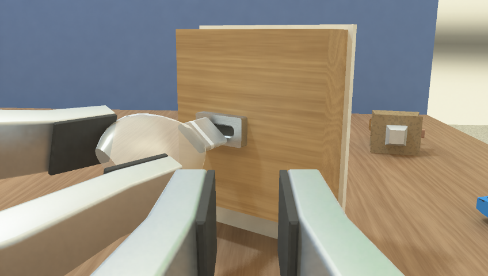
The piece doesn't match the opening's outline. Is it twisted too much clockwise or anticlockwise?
clockwise
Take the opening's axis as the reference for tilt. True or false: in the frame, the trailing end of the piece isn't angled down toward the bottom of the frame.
False
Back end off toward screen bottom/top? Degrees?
Toward screen bottom, 2°
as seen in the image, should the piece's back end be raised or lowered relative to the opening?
it should be raised.
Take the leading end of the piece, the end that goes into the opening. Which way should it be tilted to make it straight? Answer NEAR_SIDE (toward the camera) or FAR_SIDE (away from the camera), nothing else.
NEAR_SIDE
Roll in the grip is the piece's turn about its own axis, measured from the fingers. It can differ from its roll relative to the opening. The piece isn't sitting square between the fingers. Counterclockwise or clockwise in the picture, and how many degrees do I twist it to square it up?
Counterclockwise, 20°
